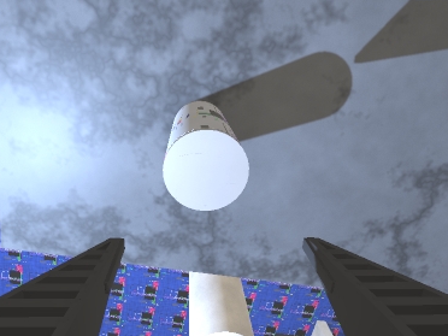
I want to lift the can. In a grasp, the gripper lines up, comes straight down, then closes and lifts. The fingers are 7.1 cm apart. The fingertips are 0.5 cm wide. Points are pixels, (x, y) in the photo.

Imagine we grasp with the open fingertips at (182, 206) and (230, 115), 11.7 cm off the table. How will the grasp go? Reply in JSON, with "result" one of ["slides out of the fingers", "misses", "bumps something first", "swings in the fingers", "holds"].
{"result": "holds"}
